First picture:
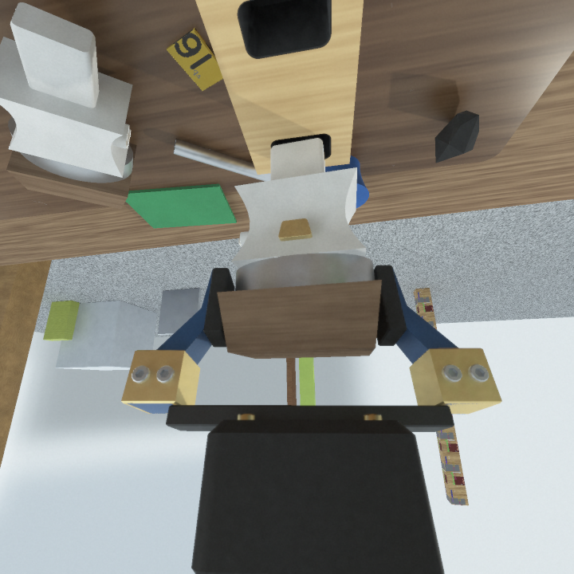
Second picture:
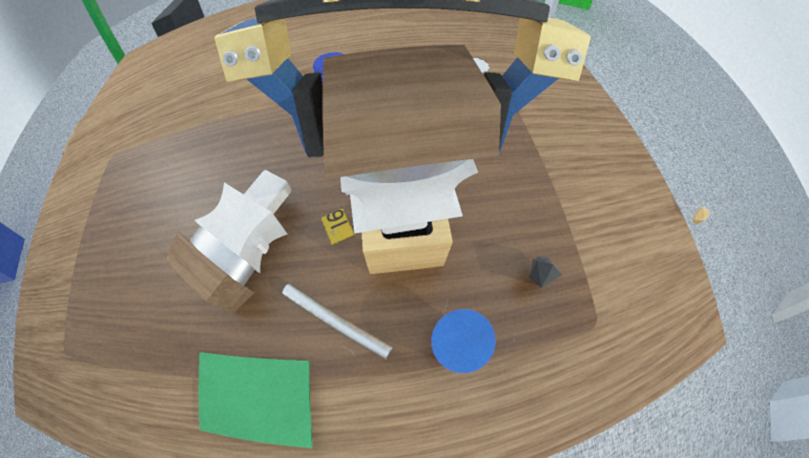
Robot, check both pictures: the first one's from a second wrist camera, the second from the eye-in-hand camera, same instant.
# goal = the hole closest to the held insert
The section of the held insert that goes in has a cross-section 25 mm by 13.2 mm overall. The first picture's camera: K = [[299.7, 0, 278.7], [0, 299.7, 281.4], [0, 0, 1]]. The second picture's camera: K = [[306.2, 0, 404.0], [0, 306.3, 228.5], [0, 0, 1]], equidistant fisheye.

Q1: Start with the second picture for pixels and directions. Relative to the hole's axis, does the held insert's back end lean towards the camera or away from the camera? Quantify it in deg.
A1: 0°

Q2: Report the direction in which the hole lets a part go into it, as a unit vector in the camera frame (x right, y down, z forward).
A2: [-0.01, 0.44, 0.90]

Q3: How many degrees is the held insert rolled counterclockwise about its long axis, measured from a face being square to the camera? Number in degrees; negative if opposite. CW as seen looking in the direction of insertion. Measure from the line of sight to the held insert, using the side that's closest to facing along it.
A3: 11

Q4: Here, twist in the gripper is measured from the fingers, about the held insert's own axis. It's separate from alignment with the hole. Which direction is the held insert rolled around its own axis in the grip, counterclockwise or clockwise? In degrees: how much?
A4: Counterclockwise, 10°

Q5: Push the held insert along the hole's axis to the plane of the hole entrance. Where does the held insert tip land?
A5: (403, 222)

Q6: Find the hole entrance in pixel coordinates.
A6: (406, 223)

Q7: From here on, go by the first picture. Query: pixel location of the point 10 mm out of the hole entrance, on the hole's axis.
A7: (302, 166)

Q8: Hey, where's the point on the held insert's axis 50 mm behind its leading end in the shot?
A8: (301, 244)

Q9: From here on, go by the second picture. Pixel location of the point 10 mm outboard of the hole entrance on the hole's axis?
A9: (406, 215)

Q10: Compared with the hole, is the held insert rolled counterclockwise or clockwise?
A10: Counterclockwise

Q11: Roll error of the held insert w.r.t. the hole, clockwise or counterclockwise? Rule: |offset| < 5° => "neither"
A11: neither

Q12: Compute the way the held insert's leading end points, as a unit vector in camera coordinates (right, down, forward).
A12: [-0.01, 0.44, 0.90]

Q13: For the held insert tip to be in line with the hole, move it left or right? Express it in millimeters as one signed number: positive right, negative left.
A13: 2

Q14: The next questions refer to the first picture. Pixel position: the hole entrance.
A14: (301, 150)

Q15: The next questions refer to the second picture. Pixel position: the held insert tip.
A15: (403, 221)

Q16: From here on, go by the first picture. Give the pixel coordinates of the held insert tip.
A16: (297, 151)

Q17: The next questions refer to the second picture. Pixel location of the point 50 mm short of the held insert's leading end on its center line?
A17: (403, 166)

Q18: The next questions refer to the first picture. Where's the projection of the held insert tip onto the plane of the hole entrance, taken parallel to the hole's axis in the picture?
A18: (297, 148)

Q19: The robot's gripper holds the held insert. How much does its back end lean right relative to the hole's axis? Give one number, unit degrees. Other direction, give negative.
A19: 0

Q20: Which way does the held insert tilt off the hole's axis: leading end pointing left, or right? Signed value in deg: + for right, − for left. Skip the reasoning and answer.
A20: 0
